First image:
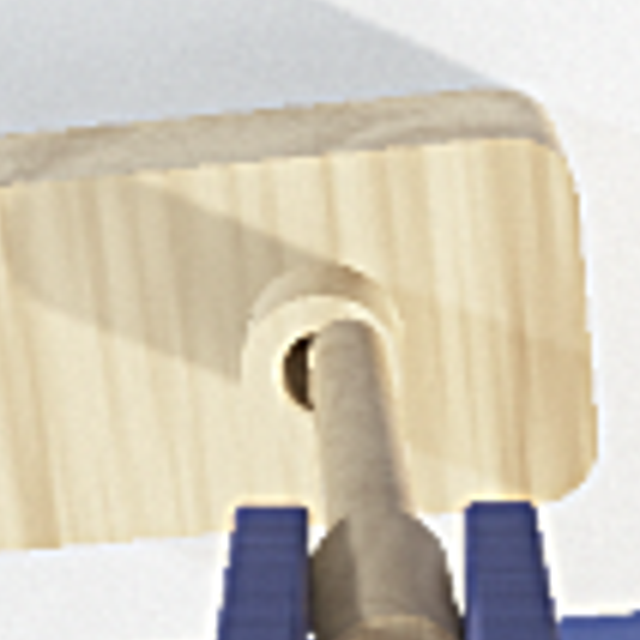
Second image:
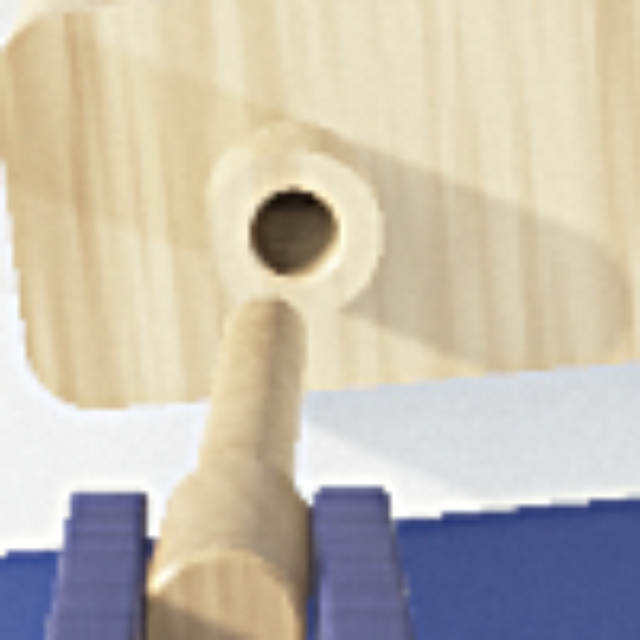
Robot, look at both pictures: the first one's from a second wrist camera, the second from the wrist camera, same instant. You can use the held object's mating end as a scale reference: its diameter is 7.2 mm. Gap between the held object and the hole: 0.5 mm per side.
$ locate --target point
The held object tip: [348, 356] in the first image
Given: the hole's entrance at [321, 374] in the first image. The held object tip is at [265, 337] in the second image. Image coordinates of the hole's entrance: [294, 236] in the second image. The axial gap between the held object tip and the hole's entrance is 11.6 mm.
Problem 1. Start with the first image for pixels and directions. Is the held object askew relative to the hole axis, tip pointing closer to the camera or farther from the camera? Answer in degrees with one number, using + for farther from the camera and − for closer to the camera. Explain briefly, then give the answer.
If it were straight, the held object would be seen about 18° from end-on
It's seen about 20° from end-on
Its back end leans 20 - 18 = 2° farther from the camera, so its tip points closer to the camera
Answer: -2

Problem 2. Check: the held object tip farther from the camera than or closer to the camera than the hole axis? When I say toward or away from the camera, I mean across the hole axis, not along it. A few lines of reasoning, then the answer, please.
The first image: tip at [348, 356], hole at [321, 374]
The second image: tip at [265, 337], hole at [294, 236]
Let g be the gap along the axis, d the offset away from the first image's camera, and s the offset to the right in the first image
s ≈ 2.4 mm
In the first image it looks -1.8 mm out along the axis: 0.32 g + 0.95 d - 0.02 s = -1.8
In the second image it looks 8.2 mm out along the axis: 0.27 g - 0.95 d - 0.16 s = 8.2
Solving: g = 11.6 mm, d = -5.7 mm
Answer: closer

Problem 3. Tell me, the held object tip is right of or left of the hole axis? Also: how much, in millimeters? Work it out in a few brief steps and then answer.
Tip at [348, 356], hole at [321, 374]
Gap along the axis ≈ 11.6 mm
Pushed straight in, it lands at [349, 318]
Its miss has a component of 25.0 px right
Scale that way ≈ 10.54 px/mm
Offset = 25.0 / 10.54 = 2.4 mm
Answer: right, 2.4 mm

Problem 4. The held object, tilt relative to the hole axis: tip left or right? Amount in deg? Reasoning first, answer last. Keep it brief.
Tip at [348, 356]
50 mm back along its center line: [383, 604]
If it were straight, that would be at [339, 582]
The difference has a component of 45.3 px right
At about 14.62 px/mm, that's 45.3 / 14.62 = 3.1 mm
Its back end leans asin(3.1 / 50) = 4° that way, so its tip points left
Answer: left, 4°

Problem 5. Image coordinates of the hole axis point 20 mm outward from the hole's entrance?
[316, 447]

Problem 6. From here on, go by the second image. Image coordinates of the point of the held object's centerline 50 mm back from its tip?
[233, 554]

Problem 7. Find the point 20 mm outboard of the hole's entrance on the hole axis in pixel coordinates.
[301, 303]

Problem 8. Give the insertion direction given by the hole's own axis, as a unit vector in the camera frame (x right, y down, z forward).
[0.03, -0.23, 0.97]

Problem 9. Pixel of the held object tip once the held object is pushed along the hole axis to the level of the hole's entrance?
[263, 296]
